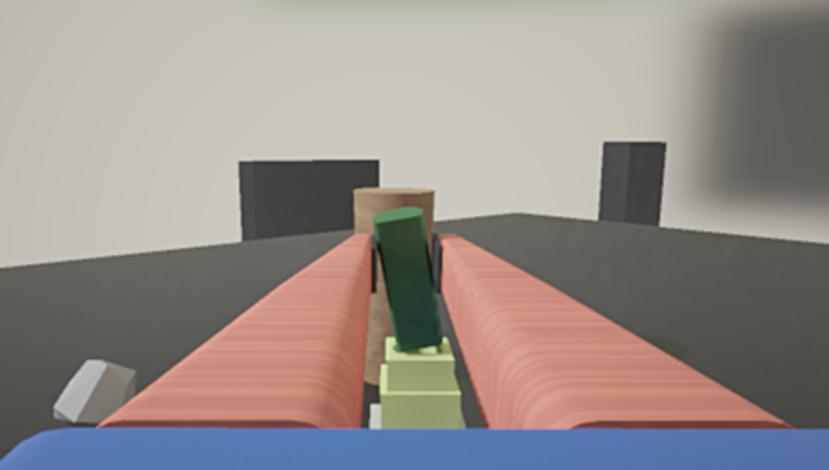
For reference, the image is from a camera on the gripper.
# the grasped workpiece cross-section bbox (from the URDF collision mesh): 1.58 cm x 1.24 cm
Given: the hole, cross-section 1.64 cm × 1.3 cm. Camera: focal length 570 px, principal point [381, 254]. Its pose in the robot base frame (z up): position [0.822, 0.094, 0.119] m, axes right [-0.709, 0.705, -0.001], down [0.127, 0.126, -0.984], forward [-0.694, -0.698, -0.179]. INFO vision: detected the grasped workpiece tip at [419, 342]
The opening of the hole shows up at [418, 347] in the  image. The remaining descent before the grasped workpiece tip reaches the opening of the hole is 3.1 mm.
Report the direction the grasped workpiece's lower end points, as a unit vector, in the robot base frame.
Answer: [-0.23, 0.01, -0.97]
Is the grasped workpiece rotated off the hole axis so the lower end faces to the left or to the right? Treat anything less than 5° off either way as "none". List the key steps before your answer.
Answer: Lower end at [419, 342]
30 mm back along its center line: [405, 258]
If it were straight, that would be at [420, 252]
The difference has a component of 15.4 px to the left
At about 3.17 px/mm, that's 15.4 / 3.17 = 4.9 mm
Its top leans asin(4.9 / 30) = 9° that way, so its lower end points to the right
So: right
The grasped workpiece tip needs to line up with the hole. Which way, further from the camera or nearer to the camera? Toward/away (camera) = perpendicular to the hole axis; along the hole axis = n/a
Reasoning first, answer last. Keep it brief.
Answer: Lower end at [419, 342], hole at [418, 347]
Gap along the axis ≈ 3.1 mm
Pushed straight in, it lands at [419, 351]
Its miss has a component of 3.5 px nearer to the camera
Scale that way ≈ 1.03 px/mm
Offset = 3.5 / 1.03 = 3.4 mm
So: further
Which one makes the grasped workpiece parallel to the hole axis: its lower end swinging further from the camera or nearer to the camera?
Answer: nearer
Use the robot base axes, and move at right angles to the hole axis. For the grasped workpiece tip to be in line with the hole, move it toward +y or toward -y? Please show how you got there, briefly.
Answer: Move to the right ≈ -0.3 mm, along [-0.66, 0.75, 0.00]
Move further from the camera ≈ 3.4 mm, along [-0.75, -0.66, 0.00]
y: -0.3 × 0.75 + 3.4 × -0.66 = -2.5 mm
So: -y
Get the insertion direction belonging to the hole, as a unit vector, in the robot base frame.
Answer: [0.00, 0.00, -1.00]
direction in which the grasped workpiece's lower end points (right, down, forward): [0.17, 0.93, 0.33]
